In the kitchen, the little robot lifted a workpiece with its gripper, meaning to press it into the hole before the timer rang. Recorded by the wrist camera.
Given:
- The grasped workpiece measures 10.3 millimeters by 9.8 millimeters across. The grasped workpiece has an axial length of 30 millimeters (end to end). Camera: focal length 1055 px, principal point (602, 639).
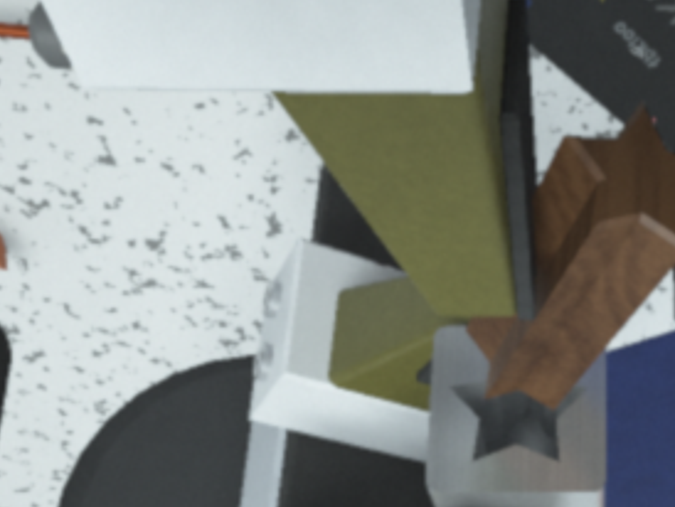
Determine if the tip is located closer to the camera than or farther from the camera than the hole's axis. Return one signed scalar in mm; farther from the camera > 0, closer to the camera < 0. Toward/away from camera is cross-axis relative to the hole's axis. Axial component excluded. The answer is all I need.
2.6
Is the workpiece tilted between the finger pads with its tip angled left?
Yes
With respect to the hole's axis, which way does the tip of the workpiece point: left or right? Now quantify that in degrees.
18 deg left
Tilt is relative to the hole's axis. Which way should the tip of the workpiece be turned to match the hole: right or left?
Right
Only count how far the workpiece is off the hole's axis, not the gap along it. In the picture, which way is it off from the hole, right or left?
right
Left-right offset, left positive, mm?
-0.8 mm
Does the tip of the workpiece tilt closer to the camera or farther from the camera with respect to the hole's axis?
Farther
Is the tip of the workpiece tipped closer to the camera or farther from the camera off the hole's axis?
Farther
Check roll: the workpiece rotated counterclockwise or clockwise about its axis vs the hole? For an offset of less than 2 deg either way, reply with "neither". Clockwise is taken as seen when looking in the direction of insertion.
neither
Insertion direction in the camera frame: [0.00, 0.28, 0.96]
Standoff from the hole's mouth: 3.8 mm
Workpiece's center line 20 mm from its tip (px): (590, 253)
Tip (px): (520, 359)
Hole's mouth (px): (517, 407)
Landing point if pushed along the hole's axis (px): (523, 381)
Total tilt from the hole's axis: 20 deg
